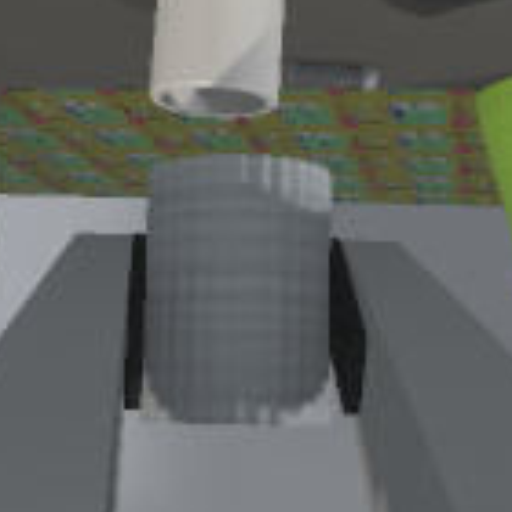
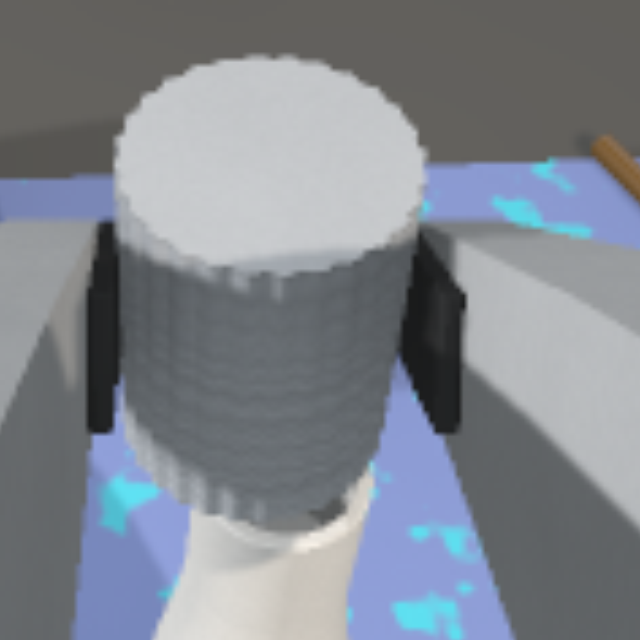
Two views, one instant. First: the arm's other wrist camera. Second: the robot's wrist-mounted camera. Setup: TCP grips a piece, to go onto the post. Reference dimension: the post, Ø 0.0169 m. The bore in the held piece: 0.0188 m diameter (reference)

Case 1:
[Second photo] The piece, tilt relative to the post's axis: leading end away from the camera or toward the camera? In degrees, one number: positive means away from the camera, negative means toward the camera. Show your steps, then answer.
Leading end at [252, 411]
30 mm back along its center line: [269, 176]
If it were straight, that would be at [287, 176]
The difference has a component of 2.2 px toward the camera
At about 9.22 px/mm, that's 2.2 / 9.22 = 0.2 mm
Its tail end leans asin(0.2 / 30) = 0° that way
Answer: 0
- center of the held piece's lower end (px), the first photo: [238, 174]
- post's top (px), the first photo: [213, 102]
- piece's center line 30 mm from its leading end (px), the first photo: [235, 408]
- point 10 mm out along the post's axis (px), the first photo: [208, 176]
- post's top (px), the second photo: [285, 472]
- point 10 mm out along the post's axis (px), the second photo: [296, 408]
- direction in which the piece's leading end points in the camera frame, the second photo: [-0.02, 0.66, 0.75]
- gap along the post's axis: 9.4 mm
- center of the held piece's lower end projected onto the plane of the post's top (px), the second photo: [243, 471]
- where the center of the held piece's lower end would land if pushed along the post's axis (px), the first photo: [243, 104]
